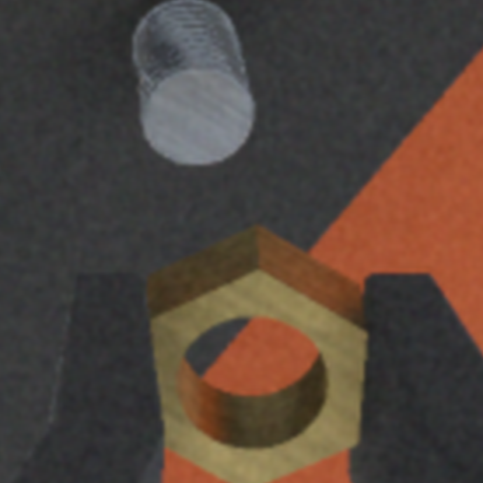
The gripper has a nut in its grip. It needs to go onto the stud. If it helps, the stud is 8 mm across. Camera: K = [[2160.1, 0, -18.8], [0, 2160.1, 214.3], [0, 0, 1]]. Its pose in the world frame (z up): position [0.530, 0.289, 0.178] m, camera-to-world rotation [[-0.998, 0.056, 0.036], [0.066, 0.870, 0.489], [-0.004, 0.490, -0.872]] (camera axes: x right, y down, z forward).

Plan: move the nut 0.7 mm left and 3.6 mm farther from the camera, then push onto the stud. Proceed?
Not yet. That move goes the wrong way. Swing the nut's back end 4° right and 7° farther from the camera, pivoting on its leading end. Move the nut 0.7 mm left and 3.6 mm closer to the camera. Then slide it straight on.

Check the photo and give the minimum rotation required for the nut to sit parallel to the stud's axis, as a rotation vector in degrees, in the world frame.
[-6, -5, 0]

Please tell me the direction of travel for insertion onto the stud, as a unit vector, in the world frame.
[0.00, 0.00, -1.00]

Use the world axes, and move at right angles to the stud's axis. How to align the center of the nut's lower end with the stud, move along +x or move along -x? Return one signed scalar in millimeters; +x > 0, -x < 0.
1.2

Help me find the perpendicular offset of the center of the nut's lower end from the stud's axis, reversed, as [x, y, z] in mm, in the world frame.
[1.2, -3.4, 0.0]

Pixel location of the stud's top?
[198, 118]

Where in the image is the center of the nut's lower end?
[250, 331]

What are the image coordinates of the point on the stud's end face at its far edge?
[207, 165]

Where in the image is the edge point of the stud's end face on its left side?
[144, 128]

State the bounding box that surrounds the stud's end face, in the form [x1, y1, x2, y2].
[143, 68, 253, 166]

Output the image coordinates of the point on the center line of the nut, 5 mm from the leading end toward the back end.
[251, 369]

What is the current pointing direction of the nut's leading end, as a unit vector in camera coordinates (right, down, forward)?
[0.09, -0.40, 0.91]

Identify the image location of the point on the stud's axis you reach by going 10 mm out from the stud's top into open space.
[211, 186]

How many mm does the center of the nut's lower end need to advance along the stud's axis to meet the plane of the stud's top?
22.6 mm

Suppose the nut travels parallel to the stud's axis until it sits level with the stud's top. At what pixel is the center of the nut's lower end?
[216, 160]
